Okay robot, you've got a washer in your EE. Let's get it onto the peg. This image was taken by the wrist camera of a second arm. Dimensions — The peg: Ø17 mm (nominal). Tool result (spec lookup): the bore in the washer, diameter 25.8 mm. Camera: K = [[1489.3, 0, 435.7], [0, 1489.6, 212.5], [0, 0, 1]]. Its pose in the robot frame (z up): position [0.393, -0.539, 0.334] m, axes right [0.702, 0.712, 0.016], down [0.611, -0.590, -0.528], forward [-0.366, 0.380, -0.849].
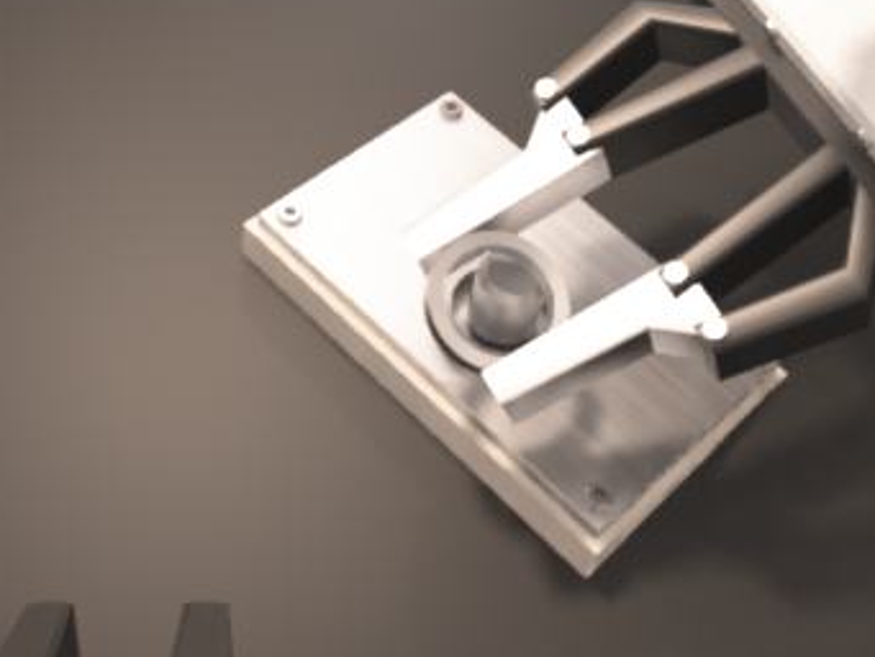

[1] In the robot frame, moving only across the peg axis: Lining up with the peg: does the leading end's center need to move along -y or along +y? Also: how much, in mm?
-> 15 mm +y
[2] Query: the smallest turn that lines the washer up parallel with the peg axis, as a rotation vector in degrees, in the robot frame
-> [-6, -17, 3]
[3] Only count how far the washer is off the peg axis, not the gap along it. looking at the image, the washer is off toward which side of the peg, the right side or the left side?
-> the left side
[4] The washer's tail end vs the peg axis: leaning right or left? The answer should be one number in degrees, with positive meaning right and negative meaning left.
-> 12.0
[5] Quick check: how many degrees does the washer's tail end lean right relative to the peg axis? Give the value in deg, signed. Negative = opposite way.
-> 12.0
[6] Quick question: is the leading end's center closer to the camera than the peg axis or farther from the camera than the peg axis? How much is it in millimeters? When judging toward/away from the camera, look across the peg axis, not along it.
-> 17 mm closer
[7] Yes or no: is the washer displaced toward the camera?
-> Yes
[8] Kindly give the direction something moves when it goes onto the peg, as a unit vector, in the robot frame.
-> [0.00, -0.18, -0.98]
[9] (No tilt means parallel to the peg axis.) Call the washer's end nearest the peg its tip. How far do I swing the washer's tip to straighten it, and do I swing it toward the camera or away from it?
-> 14.4°, toward the camera
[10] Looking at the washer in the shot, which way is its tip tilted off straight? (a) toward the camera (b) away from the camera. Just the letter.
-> b
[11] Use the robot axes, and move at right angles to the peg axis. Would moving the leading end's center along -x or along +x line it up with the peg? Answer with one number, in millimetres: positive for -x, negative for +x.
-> 6
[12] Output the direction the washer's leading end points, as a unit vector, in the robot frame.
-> [-0.30, -0.06, -0.95]
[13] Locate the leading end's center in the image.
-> [492, 306]
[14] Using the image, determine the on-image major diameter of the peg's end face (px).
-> 56
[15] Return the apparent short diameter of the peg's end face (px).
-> 43
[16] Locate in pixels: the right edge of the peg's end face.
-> [541, 280]
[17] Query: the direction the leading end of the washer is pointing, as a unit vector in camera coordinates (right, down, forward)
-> [-0.27, 0.35, 0.89]
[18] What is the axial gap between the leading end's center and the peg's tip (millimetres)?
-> 7
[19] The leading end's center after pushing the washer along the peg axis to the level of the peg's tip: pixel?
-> [487, 324]
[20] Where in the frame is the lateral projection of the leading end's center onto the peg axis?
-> [520, 254]
